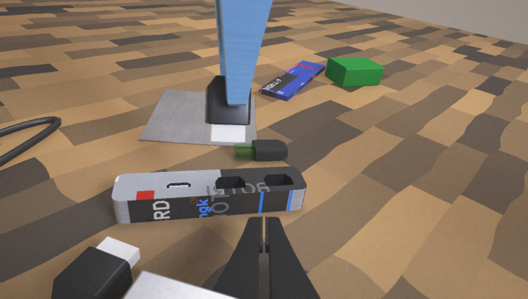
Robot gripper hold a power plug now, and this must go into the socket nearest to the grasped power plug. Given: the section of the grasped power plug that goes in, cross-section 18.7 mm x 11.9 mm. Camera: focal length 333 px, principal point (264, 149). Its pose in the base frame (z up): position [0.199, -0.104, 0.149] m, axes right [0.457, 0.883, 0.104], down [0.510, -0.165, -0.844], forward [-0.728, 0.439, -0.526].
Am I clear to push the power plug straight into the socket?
No. Tilt the power plug's tail end 28° toward the camera, pivoting on its tip. Move the power plug 3.5 mm right and 5.1 mm away from the camera. Then push it straight in.

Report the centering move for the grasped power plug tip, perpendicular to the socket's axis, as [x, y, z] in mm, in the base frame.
[-3.2, 5.2, 0.0]

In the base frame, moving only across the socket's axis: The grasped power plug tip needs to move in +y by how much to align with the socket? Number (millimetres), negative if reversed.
5.2

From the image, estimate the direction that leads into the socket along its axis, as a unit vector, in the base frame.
[0.00, 0.00, -1.00]
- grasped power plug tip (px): (226, 141)
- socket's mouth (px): (230, 182)
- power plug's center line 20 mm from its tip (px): (227, 106)
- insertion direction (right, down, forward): [-0.10, 0.84, 0.53]
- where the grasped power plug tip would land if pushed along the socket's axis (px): (224, 187)
